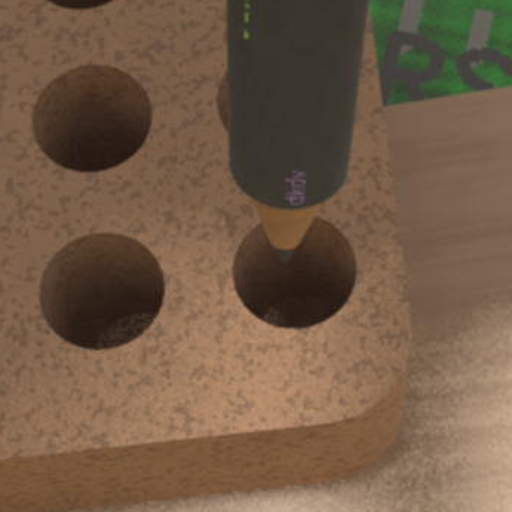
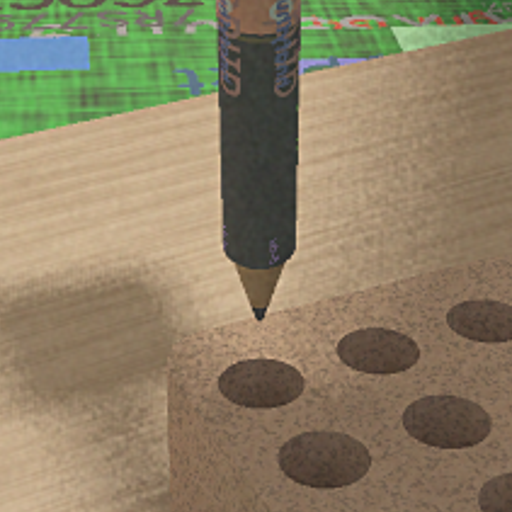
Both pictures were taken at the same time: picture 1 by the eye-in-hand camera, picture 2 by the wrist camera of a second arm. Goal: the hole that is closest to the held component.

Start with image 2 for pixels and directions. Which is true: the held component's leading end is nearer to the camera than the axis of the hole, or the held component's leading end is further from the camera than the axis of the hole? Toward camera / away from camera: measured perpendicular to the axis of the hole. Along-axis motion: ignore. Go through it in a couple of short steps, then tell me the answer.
Image 2: bottom at (259,319), hole at (261,383)
Image 1: bottom at (283,258), hole at (294,270)
Let g be the gap along the axis, d the offset away from image 2's camera, and s the offset to the right in image 2
s ≈ -0.4 mm
In image 2 it looks 10.7 mm out along the axis: 0.81 g + 0.58 d = 10.7
In image 1 it looks 1.4 mm out along the axis: 0.37 g - 0.83 d + 0.43 s = 1.4
Solving: g = 11.0 mm, d = 3.0 mm
Answer: Further

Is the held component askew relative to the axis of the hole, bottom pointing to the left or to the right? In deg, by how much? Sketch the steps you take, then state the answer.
Bottom at (259,319)
50 mm back along its center line: (259,76)
If it were straight, that would be at (262,39)
The difference has a component of 2.8 px to the left
At about 6.81 px/mm, that's 2.8 / 6.81 = 0.4 mm
Its back end leans asin(0.4 / 50) = 0° that way
Answer: 0°

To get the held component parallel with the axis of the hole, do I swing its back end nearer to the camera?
No

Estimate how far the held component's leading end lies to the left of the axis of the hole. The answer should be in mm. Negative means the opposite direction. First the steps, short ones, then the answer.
Bottom at (259,319), hole at (261,383)
Gap along the axis ≈ 11.0 mm
Pushed straight in, it lands at (259,372)
Its miss has a component of 2.4 px to the left
Scale that way ≈ 5.84 px/mm
Offset = 2.4 / 5.84 = 0.4 mm
Answer: 0.4
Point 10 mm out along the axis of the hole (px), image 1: (290,237)
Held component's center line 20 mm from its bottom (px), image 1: (290,141)
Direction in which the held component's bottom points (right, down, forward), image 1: [-0.09, 0.48, 0.88]
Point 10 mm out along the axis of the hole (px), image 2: (261,334)
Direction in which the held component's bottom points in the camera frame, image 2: [-0.03, 0.71, 0.70]
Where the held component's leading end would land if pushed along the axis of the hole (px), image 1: (289,293)

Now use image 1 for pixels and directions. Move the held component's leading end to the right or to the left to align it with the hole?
Right

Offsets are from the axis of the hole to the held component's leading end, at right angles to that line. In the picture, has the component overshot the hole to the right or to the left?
It has overshot to the left.
